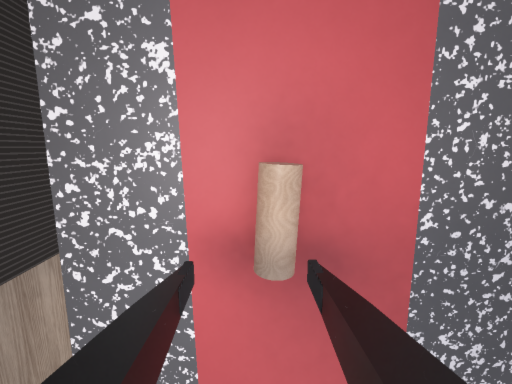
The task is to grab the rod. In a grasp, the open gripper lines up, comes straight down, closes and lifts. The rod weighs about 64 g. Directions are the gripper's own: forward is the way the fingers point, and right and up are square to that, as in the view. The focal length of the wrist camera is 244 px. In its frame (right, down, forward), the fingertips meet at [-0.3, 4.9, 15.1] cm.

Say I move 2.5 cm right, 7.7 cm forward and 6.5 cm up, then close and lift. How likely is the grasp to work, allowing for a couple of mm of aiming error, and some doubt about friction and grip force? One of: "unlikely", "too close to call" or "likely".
likely

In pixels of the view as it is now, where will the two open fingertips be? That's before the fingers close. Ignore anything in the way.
[238, 160] and [317, 160]

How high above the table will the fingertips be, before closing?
0.9 cm

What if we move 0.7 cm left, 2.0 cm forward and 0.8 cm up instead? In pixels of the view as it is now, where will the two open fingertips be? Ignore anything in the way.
[190, 246] and [291, 245]

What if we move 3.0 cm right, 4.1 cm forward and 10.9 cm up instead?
[242, 100] and [340, 100]

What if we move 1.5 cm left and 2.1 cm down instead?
[172, 303] and [282, 301]

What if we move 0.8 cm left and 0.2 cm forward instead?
[182, 271] and [294, 270]

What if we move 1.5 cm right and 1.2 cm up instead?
[217, 253] and [331, 251]

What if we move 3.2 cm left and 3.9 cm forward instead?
[164, 247] and [255, 246]

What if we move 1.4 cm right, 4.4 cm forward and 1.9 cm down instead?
[225, 266] and [311, 265]

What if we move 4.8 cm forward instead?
[207, 242] and [293, 241]
